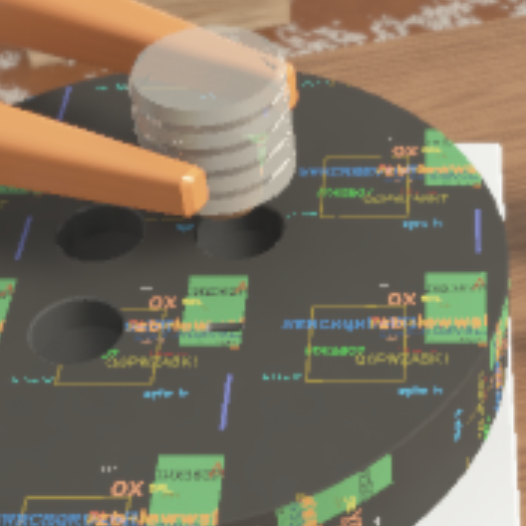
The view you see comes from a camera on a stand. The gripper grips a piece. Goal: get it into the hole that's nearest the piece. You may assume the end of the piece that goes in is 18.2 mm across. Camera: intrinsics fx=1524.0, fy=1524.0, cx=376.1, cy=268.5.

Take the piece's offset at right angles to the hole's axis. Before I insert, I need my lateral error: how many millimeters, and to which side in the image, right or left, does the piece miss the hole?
2.3 mm, left

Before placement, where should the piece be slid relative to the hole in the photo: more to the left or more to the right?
It should be slid more to the right.

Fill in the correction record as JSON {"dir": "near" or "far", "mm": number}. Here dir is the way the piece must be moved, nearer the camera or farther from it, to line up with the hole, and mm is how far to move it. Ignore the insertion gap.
{"dir": "near", "mm": 1.9}

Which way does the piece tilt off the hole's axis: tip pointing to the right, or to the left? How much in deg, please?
0 degrees

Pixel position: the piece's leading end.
[224, 195]

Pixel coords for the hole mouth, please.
[239, 229]

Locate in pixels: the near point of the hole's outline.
[243, 257]

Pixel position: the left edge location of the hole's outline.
[196, 235]

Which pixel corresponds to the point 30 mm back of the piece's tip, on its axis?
[209, 92]

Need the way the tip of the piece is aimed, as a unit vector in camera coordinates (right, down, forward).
[0.05, 0.74, 0.67]

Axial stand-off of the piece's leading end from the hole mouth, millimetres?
9.3 mm

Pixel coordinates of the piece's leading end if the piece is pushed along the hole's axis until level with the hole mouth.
[229, 225]

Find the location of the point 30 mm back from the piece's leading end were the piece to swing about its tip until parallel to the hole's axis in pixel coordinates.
[209, 92]
